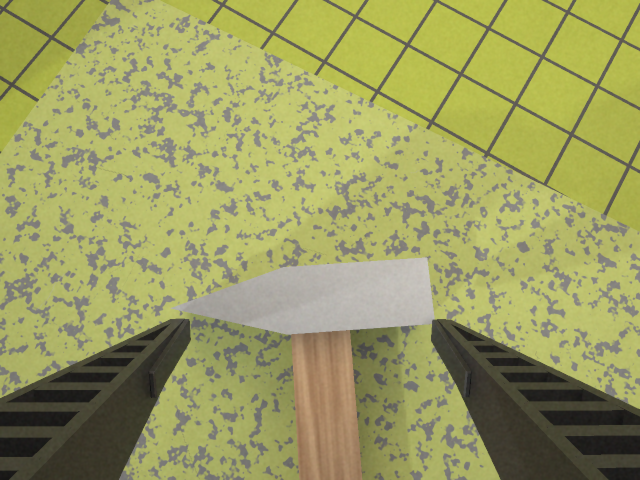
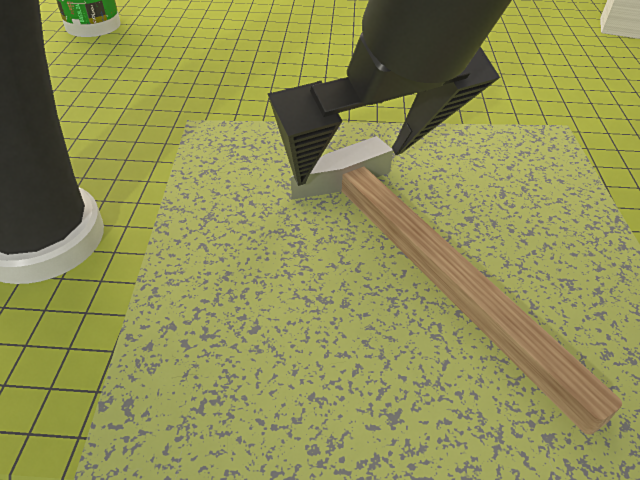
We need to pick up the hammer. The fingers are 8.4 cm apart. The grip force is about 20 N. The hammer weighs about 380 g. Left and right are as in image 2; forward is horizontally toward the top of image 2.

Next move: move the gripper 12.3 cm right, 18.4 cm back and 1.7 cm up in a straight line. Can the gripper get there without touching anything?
Yes.
